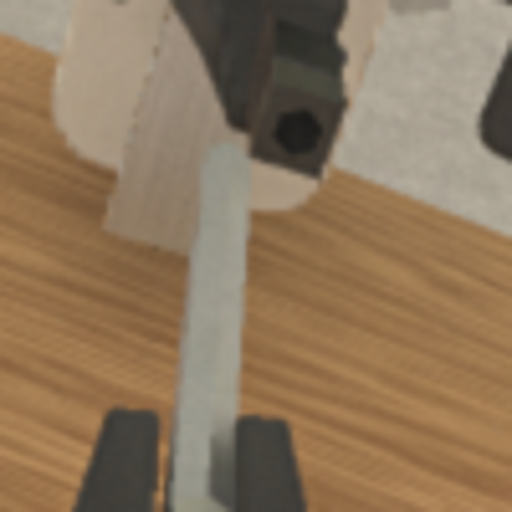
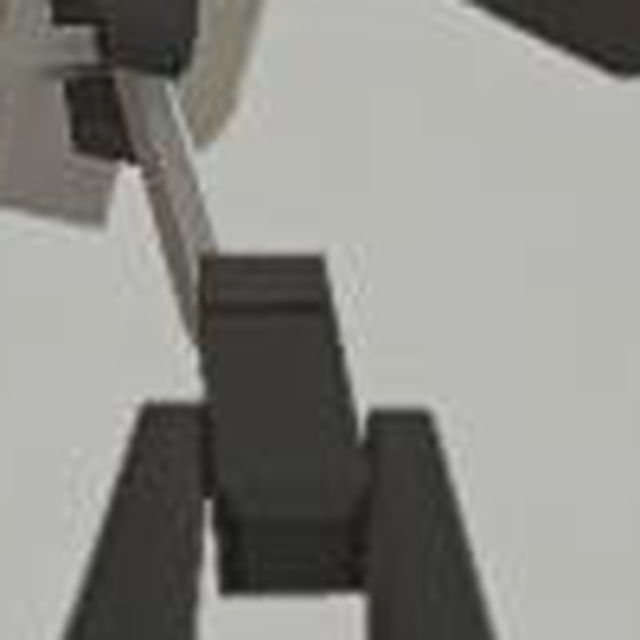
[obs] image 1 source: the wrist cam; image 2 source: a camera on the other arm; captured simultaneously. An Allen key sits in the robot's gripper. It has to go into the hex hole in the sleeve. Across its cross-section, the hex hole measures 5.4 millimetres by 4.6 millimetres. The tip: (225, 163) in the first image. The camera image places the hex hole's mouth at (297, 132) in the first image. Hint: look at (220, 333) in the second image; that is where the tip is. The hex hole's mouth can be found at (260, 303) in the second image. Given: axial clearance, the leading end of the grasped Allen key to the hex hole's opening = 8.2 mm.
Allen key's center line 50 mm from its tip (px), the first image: (198, 489)
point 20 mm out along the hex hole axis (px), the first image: (303, 213)
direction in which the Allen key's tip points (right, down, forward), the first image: [0.00, -0.62, 0.79]
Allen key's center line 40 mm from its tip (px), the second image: (153, 116)
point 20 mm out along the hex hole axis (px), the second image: (243, 179)
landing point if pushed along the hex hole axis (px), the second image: (226, 390)
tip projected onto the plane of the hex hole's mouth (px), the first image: (226, 132)
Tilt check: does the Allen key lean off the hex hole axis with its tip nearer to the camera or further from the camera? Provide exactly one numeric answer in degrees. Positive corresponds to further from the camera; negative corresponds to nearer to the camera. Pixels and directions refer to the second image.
0.9
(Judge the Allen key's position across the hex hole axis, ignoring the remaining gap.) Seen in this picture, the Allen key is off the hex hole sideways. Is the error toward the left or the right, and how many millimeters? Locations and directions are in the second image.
Toward the left, 3.0 mm
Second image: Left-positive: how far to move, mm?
-3.0 mm
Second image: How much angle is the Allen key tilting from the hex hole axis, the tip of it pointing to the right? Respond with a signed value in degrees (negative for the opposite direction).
5.7
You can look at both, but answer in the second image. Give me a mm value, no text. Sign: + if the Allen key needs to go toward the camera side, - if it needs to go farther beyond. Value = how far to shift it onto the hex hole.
6.5
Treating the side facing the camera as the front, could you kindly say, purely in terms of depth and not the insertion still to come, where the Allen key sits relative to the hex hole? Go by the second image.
Behind it
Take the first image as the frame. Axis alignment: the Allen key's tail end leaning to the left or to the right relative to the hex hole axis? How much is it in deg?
left, 1.6°
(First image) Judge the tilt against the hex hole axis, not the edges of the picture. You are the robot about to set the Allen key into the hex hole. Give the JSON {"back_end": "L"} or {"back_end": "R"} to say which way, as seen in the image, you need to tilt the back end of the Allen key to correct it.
{"back_end": "R"}
